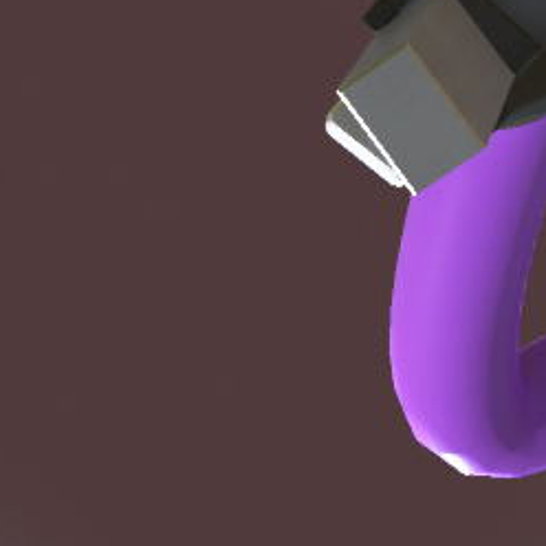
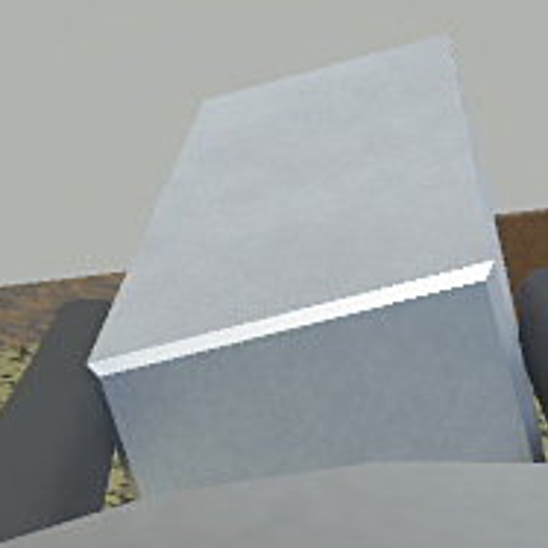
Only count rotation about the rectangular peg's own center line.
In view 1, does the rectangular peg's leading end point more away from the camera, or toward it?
Toward
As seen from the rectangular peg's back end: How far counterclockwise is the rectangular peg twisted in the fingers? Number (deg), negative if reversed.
12
